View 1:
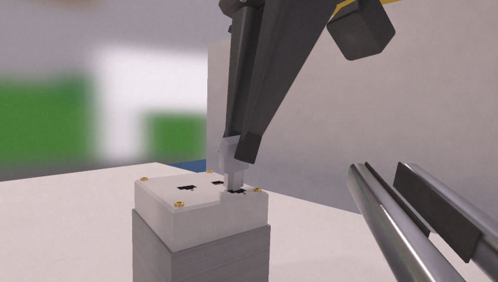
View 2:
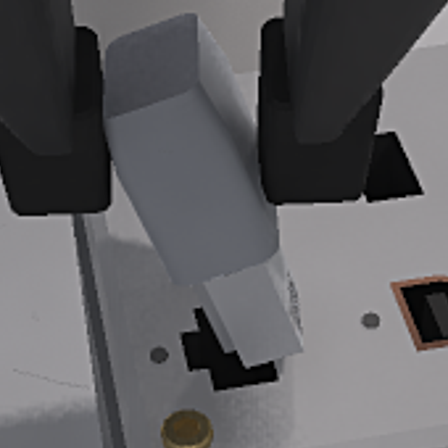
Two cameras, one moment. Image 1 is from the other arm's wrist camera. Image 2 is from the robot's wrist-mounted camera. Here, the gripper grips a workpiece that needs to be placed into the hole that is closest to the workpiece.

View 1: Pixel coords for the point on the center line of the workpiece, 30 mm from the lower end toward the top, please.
(235, 147)
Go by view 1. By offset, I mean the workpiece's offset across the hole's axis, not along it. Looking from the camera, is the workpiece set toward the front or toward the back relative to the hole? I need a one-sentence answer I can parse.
It is set toward the back.
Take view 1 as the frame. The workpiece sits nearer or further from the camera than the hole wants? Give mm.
Further, 3.6 mm.
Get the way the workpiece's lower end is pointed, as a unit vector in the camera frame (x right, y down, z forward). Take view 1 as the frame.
[-0.06, 0.89, 0.45]
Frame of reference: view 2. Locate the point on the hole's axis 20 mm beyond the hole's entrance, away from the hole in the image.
(234, 215)
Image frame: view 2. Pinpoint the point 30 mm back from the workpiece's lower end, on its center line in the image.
(170, 108)
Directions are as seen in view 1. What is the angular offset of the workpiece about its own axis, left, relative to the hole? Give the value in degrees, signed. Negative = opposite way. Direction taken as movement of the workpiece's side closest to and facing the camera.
9
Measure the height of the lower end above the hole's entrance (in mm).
2.2 mm
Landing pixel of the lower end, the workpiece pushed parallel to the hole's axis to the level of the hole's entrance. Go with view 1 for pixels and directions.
(233, 189)
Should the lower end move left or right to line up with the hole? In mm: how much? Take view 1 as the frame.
right, 2.2 mm
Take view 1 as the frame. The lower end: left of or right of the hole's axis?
left
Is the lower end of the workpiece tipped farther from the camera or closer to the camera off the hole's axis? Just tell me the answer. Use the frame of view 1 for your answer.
farther
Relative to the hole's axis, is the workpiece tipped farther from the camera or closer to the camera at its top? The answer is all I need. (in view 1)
closer
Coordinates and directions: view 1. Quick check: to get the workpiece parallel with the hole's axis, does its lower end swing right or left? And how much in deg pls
right, 1°
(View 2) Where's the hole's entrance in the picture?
(235, 343)
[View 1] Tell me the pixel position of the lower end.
(233, 185)
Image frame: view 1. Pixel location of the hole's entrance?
(236, 190)
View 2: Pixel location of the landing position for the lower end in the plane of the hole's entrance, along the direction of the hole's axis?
(272, 339)
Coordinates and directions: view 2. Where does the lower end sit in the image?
(272, 325)
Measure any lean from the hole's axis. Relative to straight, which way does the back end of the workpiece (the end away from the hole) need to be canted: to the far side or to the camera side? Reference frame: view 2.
Camera side
